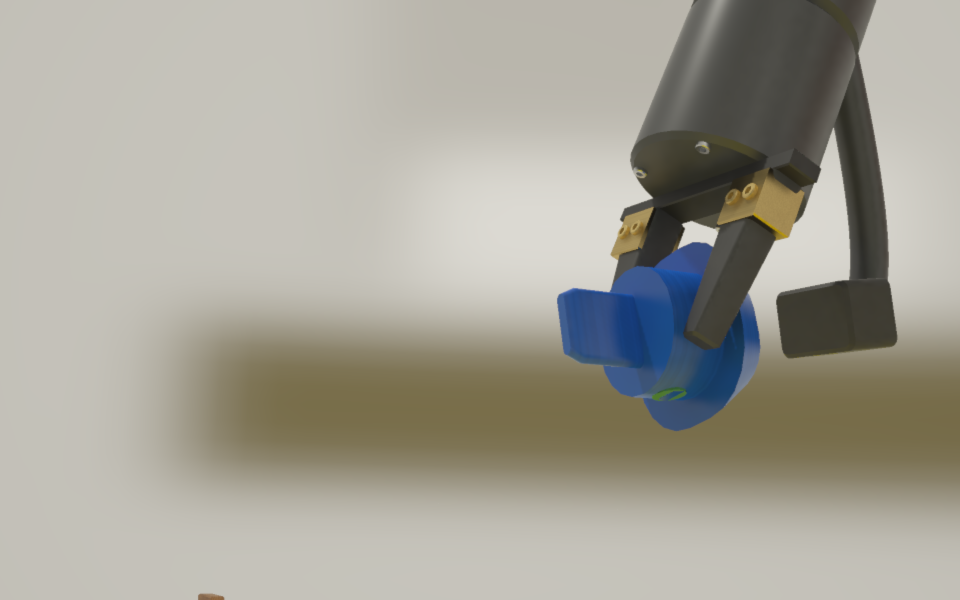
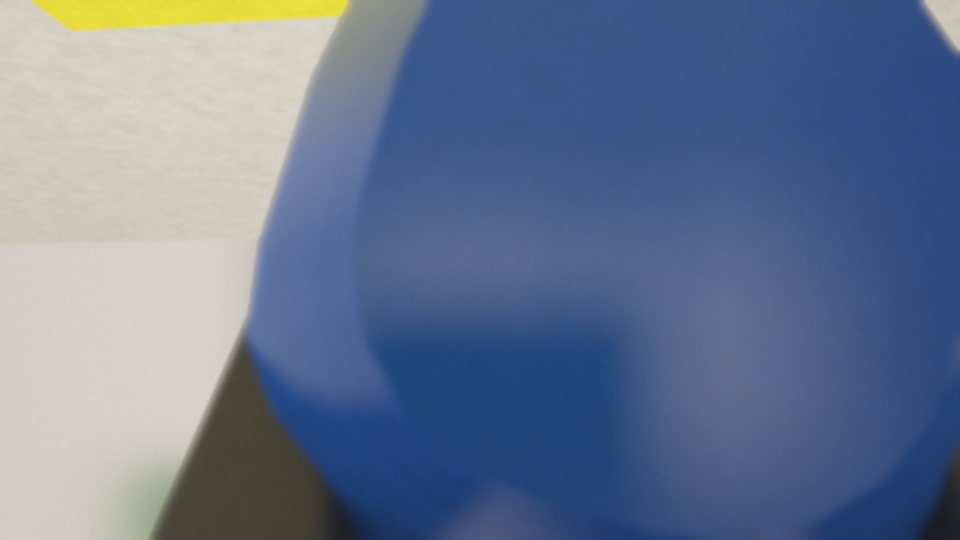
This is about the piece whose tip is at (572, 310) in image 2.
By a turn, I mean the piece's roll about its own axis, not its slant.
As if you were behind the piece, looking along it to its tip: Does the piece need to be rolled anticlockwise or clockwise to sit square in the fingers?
Anticlockwise
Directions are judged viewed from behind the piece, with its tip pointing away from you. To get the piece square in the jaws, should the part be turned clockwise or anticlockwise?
Anticlockwise
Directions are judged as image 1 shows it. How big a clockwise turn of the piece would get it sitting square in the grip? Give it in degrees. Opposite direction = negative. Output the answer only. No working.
15
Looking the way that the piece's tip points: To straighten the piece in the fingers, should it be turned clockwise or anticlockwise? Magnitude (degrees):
Anticlockwise, 15°
